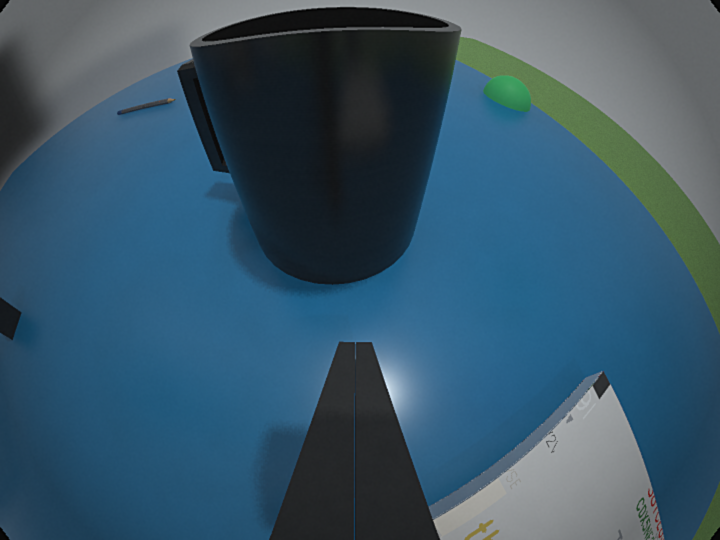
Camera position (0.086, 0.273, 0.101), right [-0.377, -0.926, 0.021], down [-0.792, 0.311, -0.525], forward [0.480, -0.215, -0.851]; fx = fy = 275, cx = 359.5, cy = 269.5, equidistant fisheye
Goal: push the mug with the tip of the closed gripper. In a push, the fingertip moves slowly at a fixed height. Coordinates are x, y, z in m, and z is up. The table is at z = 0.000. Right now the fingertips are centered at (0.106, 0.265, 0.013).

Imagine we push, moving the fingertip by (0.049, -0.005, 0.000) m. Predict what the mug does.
It slides along with almost no turn.
